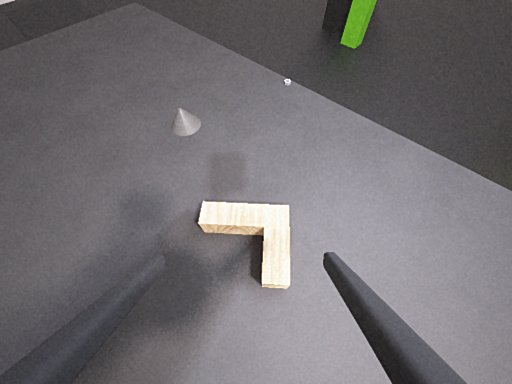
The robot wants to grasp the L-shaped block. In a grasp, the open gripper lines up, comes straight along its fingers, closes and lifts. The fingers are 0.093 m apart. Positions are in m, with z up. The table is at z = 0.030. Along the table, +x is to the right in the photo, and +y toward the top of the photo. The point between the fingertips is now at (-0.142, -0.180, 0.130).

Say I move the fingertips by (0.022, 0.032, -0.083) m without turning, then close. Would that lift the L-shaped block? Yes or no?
Yes
